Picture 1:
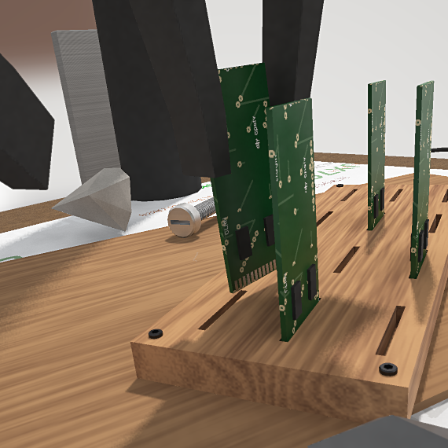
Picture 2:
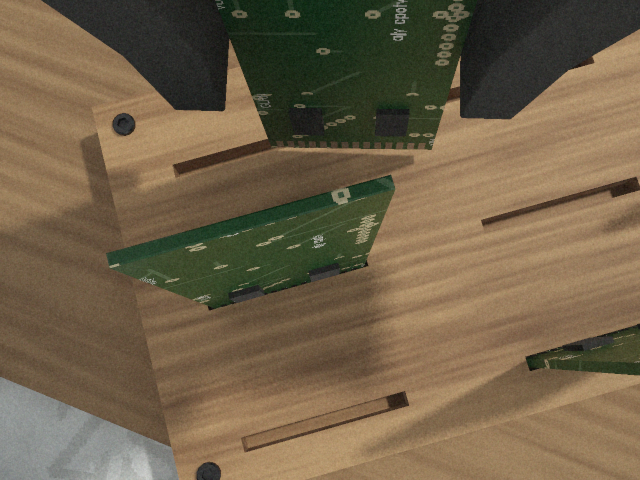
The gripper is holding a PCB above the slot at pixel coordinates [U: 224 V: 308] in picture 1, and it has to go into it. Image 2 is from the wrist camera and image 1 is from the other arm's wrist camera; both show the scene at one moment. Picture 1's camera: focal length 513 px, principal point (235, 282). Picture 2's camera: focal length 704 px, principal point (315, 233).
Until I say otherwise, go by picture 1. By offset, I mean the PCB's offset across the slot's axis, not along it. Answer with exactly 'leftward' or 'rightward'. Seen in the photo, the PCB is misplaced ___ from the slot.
rightward
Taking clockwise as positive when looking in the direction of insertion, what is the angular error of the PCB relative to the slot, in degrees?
18°
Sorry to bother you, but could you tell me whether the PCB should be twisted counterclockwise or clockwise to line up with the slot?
Counterclockwise
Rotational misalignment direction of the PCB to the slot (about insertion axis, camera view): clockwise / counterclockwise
clockwise
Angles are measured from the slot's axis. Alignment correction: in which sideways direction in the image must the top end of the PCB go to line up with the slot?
Right
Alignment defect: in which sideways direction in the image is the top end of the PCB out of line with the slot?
Left
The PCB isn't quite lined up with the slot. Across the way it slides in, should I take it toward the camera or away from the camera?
toward
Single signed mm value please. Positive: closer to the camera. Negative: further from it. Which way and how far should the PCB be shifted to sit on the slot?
14
